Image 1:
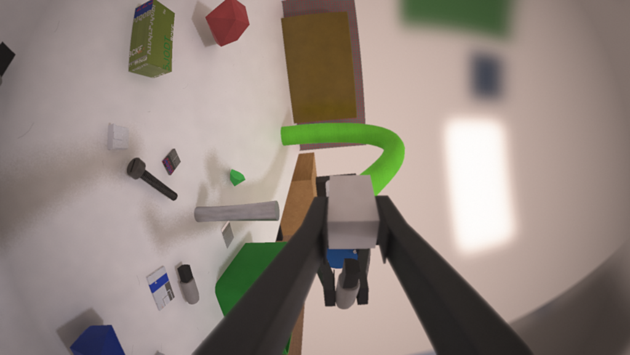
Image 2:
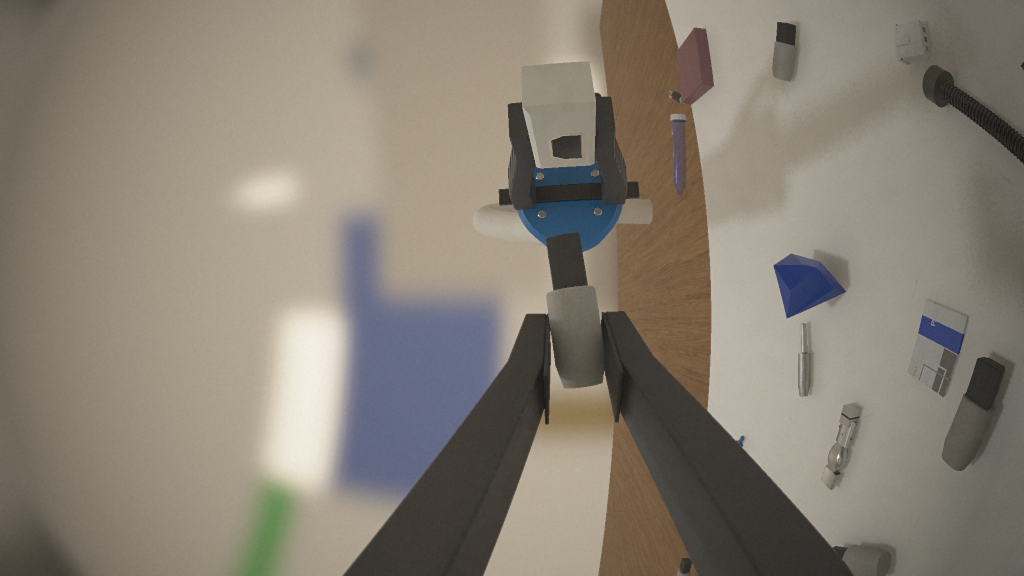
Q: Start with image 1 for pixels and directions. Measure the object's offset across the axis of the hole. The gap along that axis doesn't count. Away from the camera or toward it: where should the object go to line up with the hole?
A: Toward it
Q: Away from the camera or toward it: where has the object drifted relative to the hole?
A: Away from it
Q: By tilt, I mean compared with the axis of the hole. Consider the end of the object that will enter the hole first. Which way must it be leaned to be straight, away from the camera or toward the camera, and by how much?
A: Toward the camera, 6°
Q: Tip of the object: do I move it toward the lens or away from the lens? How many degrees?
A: Toward the lens, 6°
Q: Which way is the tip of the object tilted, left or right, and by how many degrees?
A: Right, 6 degrees
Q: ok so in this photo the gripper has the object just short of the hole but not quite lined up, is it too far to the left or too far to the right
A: too far to the right
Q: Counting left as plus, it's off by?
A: -2.9 mm
